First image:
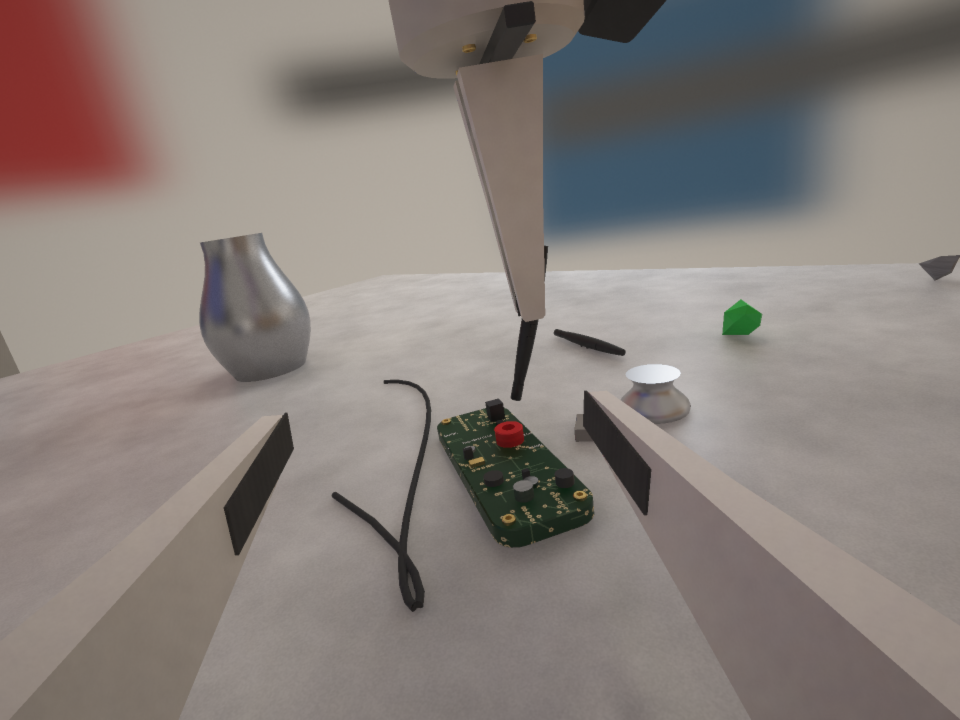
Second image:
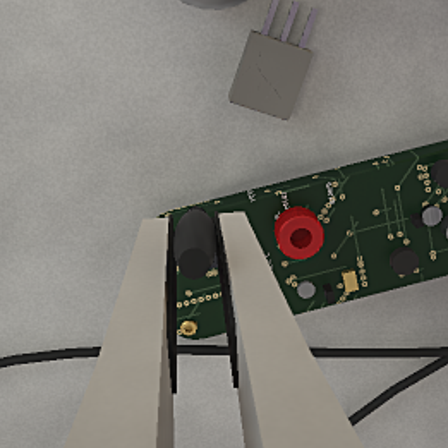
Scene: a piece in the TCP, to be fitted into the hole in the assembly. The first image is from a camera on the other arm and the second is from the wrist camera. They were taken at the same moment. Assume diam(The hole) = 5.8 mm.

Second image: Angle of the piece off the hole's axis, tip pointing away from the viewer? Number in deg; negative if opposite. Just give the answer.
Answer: +17.2
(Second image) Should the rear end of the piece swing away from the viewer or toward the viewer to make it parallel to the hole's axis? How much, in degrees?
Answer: away, 17.2 degrees
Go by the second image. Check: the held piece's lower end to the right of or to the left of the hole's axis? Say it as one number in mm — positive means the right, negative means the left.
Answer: -24
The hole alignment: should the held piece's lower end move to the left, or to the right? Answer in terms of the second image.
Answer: right
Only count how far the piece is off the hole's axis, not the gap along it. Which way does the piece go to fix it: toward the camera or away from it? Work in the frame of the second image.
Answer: Away from the camera, 14 mm.
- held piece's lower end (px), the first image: (515, 399)
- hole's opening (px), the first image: (508, 427)
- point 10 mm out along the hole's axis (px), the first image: (505, 406)
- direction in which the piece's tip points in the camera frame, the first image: [-0.15, 0.95, 0.26]
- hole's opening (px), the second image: (301, 238)
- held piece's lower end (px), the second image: (196, 216)
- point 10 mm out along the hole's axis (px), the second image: (308, 255)
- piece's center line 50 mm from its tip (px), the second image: (195, 241)
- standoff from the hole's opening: 1 mm
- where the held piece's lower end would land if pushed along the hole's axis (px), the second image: (196, 215)
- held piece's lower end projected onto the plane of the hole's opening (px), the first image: (515, 400)
